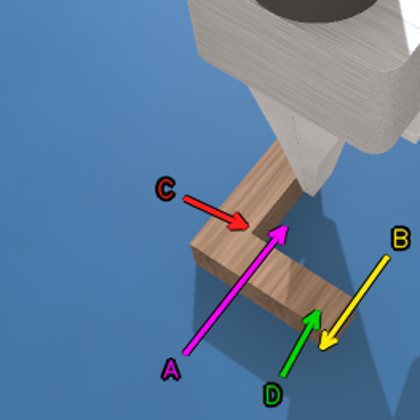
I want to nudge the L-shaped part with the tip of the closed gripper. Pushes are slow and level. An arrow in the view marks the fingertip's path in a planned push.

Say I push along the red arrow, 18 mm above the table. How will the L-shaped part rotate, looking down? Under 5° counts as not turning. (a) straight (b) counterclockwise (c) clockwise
a
